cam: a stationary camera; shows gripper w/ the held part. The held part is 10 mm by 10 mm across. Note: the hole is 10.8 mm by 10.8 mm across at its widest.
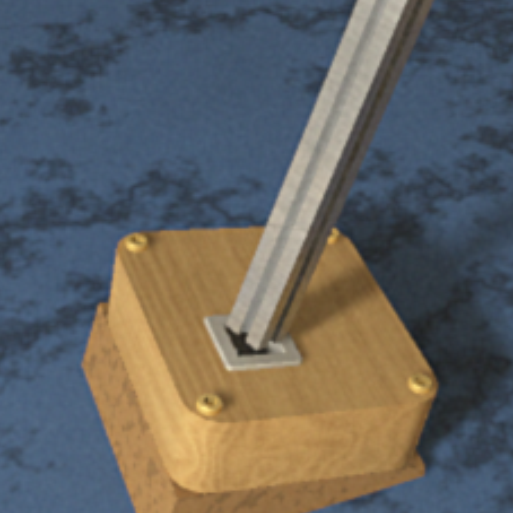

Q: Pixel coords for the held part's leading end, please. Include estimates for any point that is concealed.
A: (255, 332)
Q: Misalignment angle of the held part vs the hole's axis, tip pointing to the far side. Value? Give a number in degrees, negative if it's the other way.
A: -5.4
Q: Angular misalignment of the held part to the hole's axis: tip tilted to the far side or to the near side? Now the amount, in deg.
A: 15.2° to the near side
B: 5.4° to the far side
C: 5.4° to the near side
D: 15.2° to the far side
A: C
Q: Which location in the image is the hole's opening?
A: (253, 338)
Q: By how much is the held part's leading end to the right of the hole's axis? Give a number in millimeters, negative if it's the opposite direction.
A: 0.1
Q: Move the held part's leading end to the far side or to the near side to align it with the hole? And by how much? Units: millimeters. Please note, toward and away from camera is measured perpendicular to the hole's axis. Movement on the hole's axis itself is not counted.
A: far side, 0.3 mm
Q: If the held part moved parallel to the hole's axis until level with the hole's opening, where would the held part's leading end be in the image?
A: (254, 339)
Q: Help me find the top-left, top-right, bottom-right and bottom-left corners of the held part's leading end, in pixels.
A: (226, 324), (254, 315), (284, 340), (257, 350)
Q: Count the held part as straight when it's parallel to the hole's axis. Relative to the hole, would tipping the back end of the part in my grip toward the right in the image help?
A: No
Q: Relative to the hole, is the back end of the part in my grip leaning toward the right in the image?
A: Yes
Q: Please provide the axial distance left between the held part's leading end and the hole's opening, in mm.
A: 2.0 mm
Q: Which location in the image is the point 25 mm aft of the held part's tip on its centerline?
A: (292, 244)
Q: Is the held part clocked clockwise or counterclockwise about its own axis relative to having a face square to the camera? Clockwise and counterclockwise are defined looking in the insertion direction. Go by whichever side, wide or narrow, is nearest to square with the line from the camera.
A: clockwise
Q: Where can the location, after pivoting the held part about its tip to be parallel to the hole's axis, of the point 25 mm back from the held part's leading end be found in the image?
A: (276, 244)
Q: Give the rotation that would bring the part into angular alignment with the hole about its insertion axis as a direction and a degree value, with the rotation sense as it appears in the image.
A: clockwise 27.5 deg
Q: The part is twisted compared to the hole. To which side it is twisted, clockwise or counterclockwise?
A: Counterclockwise
